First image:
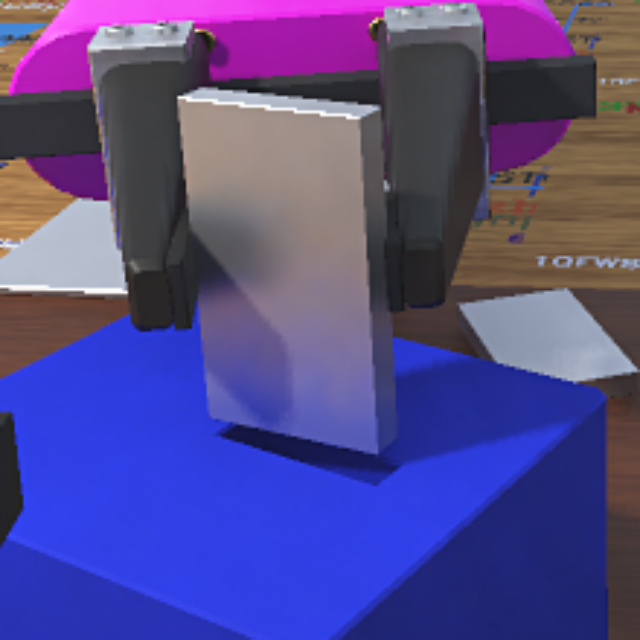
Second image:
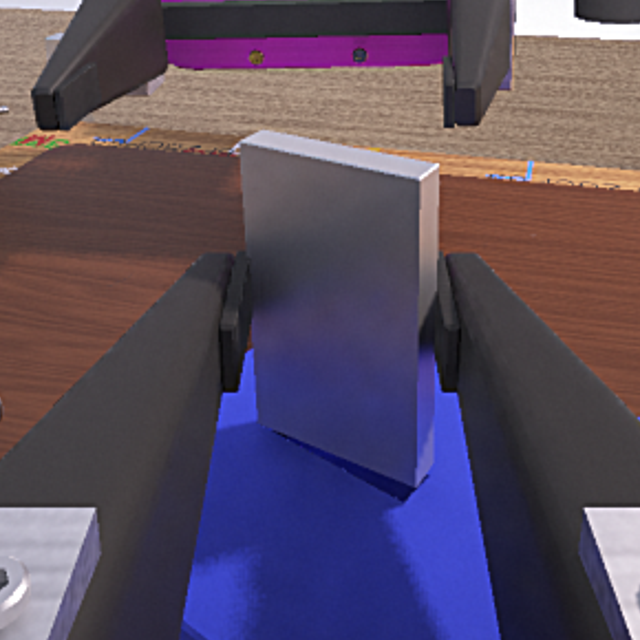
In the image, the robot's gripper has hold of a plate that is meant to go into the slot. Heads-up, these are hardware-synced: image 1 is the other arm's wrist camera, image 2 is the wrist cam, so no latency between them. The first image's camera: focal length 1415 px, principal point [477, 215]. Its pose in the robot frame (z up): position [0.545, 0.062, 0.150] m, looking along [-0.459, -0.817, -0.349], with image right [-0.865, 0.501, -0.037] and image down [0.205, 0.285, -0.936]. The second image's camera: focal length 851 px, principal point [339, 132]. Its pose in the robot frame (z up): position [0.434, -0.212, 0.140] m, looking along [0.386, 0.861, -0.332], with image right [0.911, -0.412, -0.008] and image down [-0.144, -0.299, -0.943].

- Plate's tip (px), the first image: [301, 428]
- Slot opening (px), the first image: [307, 448]
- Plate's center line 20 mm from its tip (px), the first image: [292, 302]
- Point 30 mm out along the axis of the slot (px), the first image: [289, 258]
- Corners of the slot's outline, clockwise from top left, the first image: [218, 433], [245, 416], [400, 463], [375, 483]
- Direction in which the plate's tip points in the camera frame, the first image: [0.03, 0.94, 0.34]
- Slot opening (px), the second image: [338, 447]
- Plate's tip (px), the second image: [342, 443]
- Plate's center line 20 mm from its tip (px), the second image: [339, 334]
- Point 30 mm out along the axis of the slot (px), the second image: [336, 282]
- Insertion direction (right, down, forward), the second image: [0.01, 0.94, 0.33]
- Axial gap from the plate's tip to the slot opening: 2.4 mm
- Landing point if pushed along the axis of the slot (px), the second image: [342, 456]
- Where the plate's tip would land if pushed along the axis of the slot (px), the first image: [303, 442]

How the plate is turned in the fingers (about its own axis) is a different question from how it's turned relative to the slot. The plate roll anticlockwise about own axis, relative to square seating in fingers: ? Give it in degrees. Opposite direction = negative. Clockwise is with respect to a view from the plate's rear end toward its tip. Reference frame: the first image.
-31

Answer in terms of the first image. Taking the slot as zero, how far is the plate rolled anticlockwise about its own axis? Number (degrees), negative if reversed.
7

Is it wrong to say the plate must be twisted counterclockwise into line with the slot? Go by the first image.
Yes

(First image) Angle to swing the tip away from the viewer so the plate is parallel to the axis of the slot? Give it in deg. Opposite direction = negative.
1

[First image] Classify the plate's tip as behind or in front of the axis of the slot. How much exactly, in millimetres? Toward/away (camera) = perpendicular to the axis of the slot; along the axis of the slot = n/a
2.0 mm behind

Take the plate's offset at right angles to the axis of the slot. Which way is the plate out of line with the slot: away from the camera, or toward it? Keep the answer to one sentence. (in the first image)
It is out of line away from the camera.

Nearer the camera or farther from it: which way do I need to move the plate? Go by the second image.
Farther from it.

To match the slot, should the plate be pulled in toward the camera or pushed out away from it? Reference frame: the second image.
Pushed out
